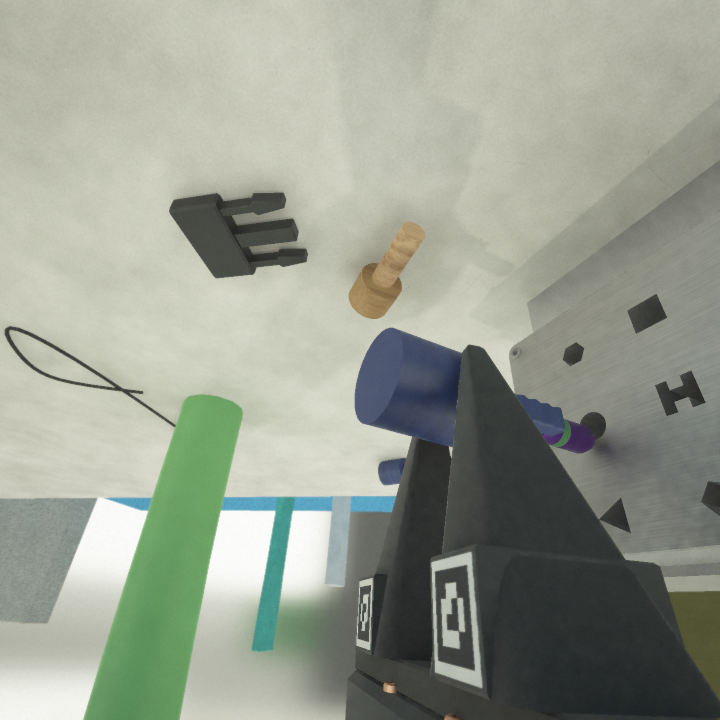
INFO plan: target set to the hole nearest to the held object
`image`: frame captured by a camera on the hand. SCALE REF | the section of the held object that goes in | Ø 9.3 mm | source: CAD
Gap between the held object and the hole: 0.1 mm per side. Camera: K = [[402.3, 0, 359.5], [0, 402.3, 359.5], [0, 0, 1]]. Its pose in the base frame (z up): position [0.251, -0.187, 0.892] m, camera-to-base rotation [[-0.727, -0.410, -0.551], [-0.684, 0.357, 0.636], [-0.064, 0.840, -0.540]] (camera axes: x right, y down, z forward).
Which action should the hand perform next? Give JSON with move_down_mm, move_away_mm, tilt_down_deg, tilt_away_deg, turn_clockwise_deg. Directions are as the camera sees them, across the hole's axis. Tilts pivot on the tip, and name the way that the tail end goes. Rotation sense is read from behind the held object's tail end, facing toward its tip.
{"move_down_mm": -5.4, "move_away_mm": 2.1, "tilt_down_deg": 0, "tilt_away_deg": 0, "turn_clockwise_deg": 0}
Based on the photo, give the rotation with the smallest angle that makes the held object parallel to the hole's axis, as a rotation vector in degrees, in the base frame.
[0, 0, 0]
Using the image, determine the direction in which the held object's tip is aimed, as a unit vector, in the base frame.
[-0.96, -0.29, 0.00]
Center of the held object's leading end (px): (586, 441)
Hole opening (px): (592, 425)
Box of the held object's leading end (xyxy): [577, 431, 595, 450]
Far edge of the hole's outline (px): (580, 422)
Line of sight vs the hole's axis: 38.8°
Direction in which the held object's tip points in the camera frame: [0.89, 0.29, 0.35]
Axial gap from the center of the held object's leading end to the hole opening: 3 mm
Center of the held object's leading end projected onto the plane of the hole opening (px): (592, 443)
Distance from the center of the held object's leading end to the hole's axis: 6 mm
